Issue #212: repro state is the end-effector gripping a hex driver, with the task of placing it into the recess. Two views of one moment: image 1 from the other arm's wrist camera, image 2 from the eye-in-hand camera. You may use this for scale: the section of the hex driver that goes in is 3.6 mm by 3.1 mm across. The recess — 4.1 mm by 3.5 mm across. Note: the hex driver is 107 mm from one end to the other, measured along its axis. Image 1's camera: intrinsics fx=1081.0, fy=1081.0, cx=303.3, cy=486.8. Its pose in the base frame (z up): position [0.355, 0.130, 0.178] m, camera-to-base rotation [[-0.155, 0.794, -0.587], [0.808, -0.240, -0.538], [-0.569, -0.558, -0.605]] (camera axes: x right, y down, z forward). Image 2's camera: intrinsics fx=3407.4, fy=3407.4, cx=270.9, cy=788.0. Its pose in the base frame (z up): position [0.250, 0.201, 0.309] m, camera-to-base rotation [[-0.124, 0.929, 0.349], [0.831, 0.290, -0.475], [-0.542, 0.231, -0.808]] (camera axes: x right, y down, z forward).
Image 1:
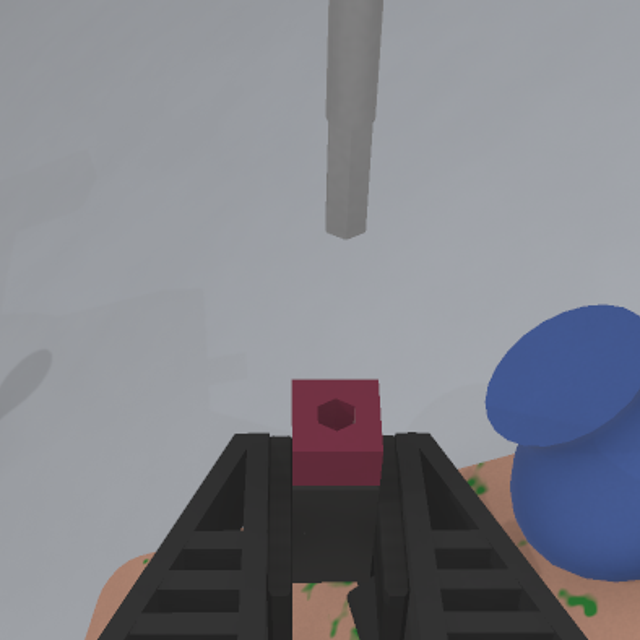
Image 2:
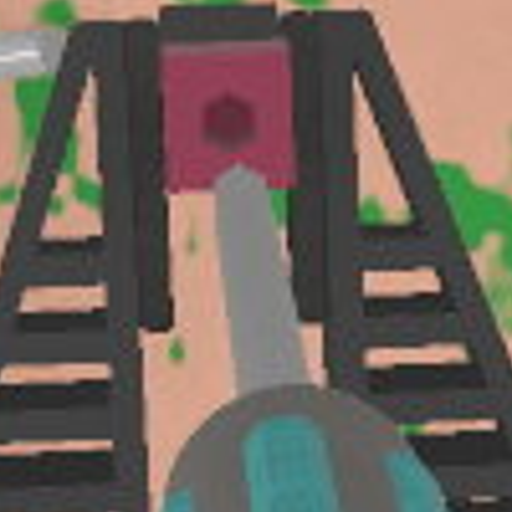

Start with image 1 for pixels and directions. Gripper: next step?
It's lined up and straight, so guide it straight in.
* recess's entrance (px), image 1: (336, 414)
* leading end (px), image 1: (345, 227)
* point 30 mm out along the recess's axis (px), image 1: (349, 148)
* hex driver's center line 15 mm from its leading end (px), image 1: (353, 50)
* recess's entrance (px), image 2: (228, 122)
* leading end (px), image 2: (239, 192)
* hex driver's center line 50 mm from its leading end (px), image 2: (275, 395)
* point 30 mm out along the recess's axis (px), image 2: (244, 212)
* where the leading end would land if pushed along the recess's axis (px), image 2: (228, 125)
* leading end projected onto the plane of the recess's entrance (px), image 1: (336, 416)
